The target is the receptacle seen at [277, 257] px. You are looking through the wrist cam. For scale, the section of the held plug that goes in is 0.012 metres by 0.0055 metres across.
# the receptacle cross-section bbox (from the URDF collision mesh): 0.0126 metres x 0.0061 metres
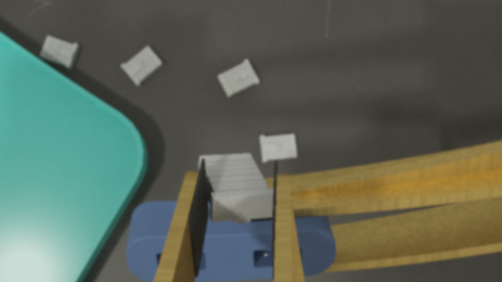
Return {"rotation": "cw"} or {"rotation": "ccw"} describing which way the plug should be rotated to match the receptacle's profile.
{"rotation": "ccw"}

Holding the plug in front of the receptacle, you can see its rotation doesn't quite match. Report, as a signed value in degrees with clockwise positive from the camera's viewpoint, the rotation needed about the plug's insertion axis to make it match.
-6 degrees

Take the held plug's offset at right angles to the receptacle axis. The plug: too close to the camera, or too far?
Too close

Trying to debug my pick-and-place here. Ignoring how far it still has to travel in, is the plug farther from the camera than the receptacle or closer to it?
Closer

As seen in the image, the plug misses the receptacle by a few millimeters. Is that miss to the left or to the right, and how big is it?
To the left, 10.3 mm

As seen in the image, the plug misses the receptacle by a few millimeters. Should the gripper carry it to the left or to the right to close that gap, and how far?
To the right, 10.3 mm

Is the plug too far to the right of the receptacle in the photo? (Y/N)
N

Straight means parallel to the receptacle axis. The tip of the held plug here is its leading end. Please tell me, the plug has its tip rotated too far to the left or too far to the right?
Too far to the left.

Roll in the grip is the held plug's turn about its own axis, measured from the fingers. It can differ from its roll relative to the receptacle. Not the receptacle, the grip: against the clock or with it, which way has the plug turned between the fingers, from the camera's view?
with

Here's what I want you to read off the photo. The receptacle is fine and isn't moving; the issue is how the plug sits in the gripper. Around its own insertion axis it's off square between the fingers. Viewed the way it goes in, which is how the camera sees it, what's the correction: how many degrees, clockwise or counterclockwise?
6 degrees counterclockwise

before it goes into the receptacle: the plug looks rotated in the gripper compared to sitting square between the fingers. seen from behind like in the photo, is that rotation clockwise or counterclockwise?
clockwise
